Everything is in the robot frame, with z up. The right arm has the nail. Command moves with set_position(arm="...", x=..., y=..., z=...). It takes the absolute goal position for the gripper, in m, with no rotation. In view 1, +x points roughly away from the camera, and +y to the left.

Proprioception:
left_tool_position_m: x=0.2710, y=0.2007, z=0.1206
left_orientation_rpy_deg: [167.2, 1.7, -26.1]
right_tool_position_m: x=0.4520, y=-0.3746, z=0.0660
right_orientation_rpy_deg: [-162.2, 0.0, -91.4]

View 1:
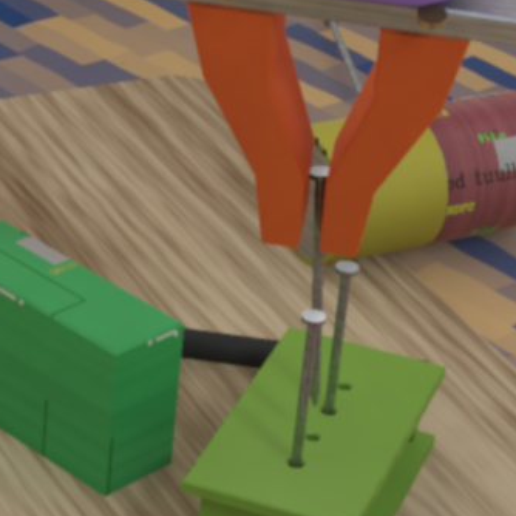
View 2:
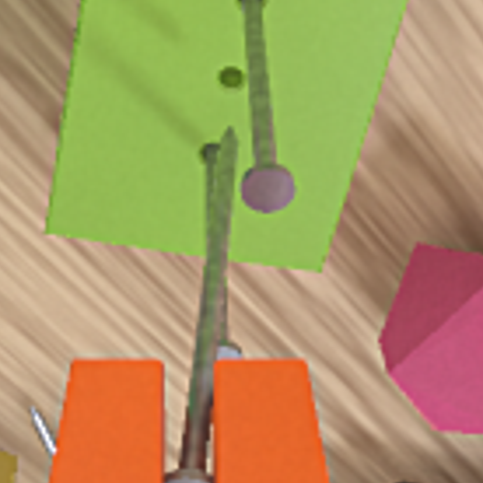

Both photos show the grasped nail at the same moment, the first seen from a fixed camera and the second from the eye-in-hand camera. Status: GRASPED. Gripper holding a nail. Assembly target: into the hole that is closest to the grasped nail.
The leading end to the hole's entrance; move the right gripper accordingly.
set_position(arm="right", x=0.4530, y=-0.3749, z=0.0586)
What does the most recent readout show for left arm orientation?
[167.2, 1.7, -26.1]
